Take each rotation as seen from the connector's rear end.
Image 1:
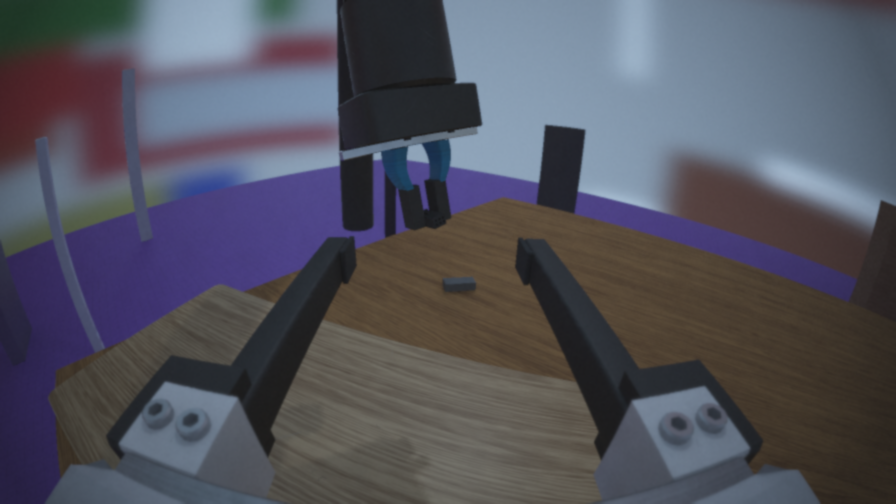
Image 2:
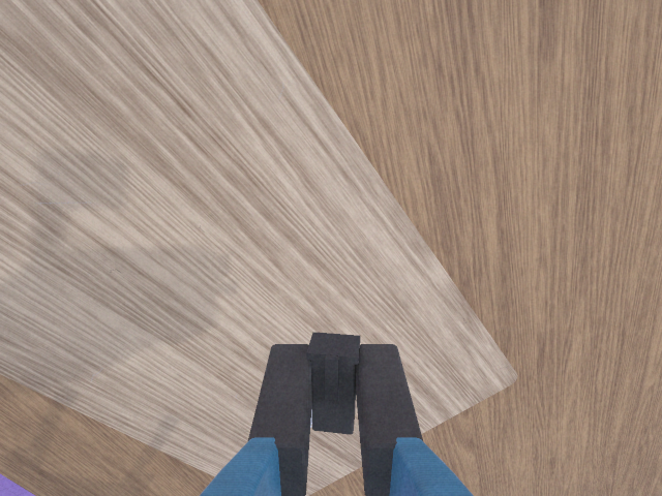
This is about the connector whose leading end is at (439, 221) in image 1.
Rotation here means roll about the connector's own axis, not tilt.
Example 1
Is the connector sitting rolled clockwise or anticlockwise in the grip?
Clockwise
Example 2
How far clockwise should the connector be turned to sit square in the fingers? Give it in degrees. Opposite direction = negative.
-7.8
